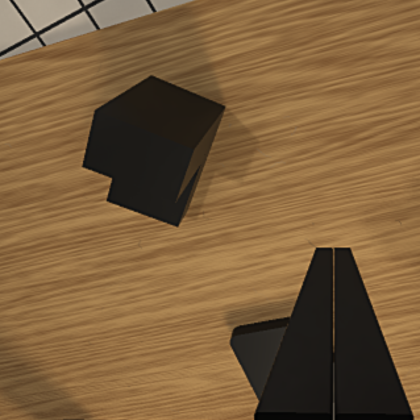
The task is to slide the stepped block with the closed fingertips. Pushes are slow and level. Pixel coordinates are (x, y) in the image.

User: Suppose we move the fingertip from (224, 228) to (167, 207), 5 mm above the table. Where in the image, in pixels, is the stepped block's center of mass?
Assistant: (161, 148)

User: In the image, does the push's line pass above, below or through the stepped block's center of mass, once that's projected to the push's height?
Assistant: Below it

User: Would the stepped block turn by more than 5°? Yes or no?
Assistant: Yes
